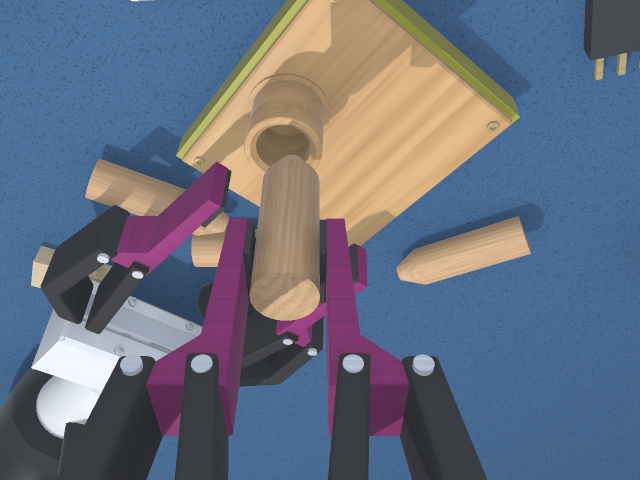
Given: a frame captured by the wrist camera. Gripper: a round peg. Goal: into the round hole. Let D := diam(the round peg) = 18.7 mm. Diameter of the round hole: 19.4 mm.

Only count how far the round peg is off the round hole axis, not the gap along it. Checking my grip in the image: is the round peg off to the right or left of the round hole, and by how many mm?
Right, 3.7 mm
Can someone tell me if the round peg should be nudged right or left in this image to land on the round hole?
It should be nudged left.
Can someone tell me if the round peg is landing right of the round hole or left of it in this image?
It's landing right of it.
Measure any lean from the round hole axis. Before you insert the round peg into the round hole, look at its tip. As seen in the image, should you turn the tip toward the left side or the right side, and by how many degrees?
The right side, 2 degrees
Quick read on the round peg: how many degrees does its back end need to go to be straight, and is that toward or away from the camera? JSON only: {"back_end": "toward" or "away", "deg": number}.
{"back_end": "away", "deg": 3}
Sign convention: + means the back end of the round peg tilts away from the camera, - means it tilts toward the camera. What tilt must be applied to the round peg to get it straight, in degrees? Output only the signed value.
+3
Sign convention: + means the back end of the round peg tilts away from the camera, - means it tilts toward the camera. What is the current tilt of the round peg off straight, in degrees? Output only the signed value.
-3
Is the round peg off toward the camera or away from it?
away
